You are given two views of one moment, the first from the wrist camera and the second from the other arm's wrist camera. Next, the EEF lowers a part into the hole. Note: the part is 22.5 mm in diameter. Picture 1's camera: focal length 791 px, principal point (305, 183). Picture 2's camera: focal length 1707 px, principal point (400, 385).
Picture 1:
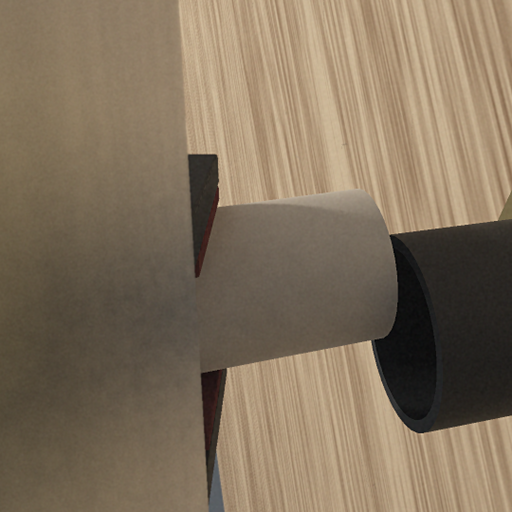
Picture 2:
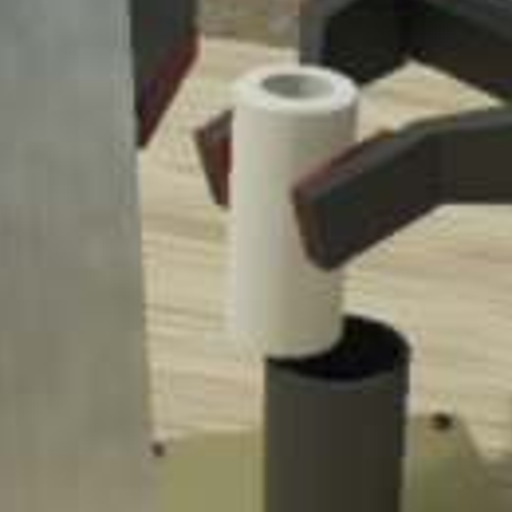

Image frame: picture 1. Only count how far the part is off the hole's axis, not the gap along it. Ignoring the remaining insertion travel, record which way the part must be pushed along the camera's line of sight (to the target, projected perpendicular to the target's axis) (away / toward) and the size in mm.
Toward, 1.5 mm
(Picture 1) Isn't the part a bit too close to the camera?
No
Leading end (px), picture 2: (283, 328)
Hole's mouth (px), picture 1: (400, 332)
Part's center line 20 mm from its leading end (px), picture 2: (288, 235)
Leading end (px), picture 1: (366, 263)
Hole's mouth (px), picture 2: (337, 348)
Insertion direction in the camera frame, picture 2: [-0.05, 0.85, 0.52]
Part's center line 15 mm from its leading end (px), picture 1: (269, 278)
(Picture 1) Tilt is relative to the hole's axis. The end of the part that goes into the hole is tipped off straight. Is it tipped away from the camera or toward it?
away
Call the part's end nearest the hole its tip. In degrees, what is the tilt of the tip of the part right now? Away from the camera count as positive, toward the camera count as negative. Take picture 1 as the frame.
+1.8°
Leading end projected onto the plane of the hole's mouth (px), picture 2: (283, 341)
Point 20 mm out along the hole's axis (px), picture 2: (341, 257)
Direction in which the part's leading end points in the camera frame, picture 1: [0.95, -0.12, 0.29]
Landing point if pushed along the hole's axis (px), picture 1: (384, 260)
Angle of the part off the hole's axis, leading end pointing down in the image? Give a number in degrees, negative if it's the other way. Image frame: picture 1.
-1.4
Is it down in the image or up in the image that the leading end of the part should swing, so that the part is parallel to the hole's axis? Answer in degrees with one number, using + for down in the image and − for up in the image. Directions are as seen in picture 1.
1.4
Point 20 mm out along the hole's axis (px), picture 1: (267, 353)
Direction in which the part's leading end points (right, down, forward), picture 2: [-0.08, 0.86, 0.50]
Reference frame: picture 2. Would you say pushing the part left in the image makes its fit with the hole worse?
Yes
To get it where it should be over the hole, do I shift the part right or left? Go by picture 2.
right
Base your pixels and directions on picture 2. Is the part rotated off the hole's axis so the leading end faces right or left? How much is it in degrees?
1.9° left
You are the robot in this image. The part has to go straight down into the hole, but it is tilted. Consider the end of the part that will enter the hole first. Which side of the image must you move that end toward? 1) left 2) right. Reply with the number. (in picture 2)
2
